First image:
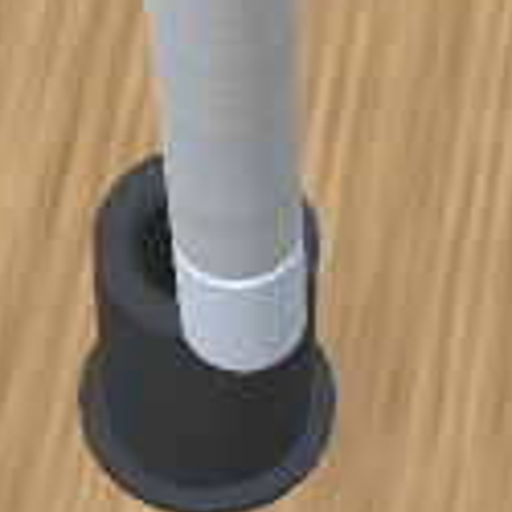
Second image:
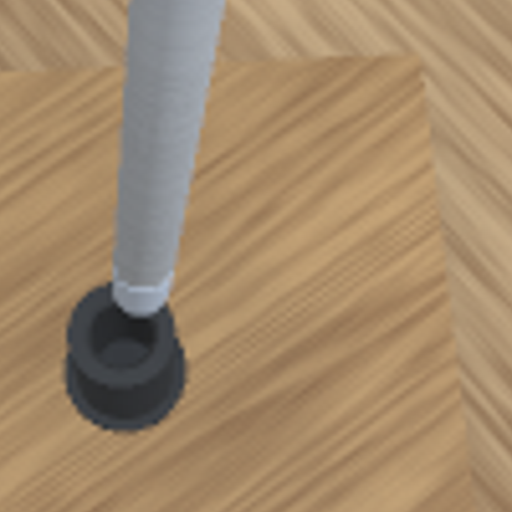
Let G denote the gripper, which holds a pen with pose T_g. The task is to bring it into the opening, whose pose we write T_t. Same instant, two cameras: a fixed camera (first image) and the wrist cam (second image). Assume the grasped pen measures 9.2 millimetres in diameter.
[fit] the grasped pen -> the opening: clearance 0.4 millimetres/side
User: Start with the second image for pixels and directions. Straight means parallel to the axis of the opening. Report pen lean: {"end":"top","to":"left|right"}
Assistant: {"end":"top","to":"right"}

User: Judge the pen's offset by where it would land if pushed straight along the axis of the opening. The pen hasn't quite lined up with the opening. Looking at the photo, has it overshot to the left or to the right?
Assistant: It has overshot to the right.

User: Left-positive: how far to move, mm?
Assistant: 4 mm

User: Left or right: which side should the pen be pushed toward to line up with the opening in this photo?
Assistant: left

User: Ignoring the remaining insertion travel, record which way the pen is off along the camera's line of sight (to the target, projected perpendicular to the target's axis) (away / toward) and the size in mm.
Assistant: Away, 7 mm

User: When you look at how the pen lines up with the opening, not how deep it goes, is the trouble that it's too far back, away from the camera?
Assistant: Yes

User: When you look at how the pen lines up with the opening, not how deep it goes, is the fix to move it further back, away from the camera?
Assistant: No
